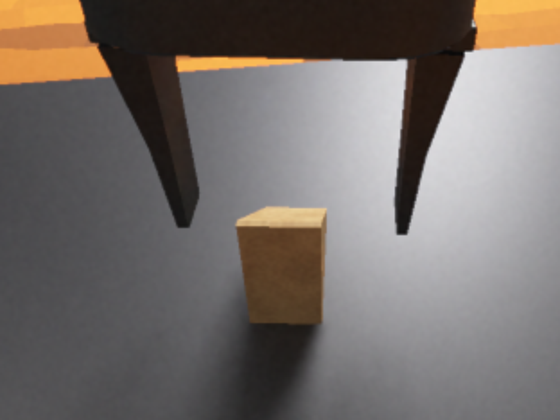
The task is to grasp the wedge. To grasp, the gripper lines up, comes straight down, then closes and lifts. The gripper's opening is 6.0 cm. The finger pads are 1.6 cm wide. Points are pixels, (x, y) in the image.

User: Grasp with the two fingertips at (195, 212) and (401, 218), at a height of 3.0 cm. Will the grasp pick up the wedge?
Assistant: Yes
